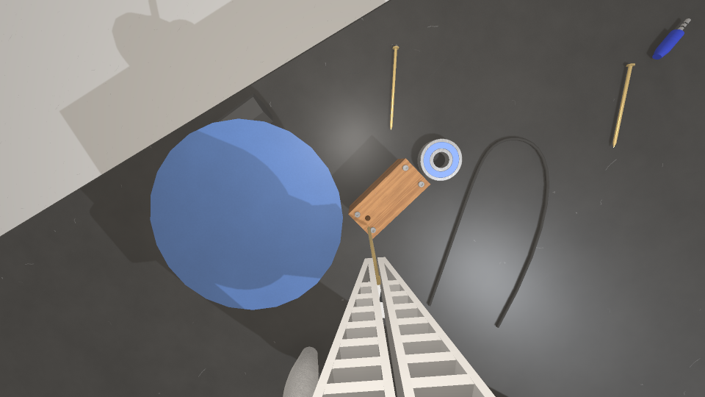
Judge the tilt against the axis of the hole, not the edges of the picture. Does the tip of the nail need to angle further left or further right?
Further right
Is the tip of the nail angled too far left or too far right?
Too far left
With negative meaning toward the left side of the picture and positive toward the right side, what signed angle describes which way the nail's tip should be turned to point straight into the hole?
+2°
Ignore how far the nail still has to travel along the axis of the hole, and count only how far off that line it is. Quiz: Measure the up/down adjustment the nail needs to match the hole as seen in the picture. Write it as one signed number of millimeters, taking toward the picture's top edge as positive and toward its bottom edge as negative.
+7 mm
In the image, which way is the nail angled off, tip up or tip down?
Tip up
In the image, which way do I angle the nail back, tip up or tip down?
Tip down
